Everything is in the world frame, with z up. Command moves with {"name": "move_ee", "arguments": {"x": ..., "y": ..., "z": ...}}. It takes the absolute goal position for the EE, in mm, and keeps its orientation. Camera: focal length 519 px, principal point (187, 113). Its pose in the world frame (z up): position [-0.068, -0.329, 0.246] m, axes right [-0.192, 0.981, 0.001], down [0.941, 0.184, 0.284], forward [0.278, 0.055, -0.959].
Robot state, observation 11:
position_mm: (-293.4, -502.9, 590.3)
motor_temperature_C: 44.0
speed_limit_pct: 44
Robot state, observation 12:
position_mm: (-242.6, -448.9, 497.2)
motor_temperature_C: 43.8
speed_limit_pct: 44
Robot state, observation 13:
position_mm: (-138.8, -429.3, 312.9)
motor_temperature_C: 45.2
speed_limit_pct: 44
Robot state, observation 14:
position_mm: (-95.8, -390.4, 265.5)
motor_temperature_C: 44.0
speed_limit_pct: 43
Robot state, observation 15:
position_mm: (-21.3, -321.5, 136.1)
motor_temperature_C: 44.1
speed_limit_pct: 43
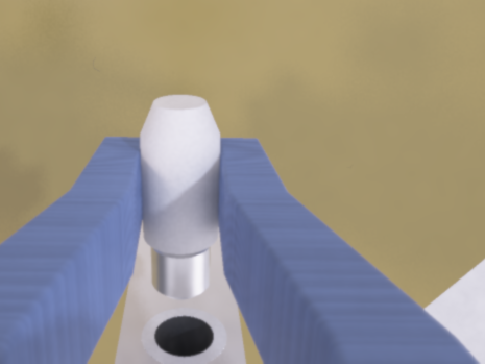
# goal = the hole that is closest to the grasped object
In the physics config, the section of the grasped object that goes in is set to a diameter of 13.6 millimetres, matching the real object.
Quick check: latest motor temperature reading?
44.1 C
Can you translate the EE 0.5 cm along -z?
{"name": "move_ee", "arguments": {"x": -21.3, "y": -321.5, "z": 131.1}}
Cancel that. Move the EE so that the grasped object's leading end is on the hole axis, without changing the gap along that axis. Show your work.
Now at (-21.3, -321.5, 136.1)
Move by (-0.1, 0.8, 2.8)
x: -21.3 - 0.1 = -21.4
y: -321.5 + 0.8 = -320.7
z: 136.1 + 2.8 = 138.9
Answer: {"name": "move_ee", "arguments": {"x": -21.4, "y": -320.7, "z": 138.9}}
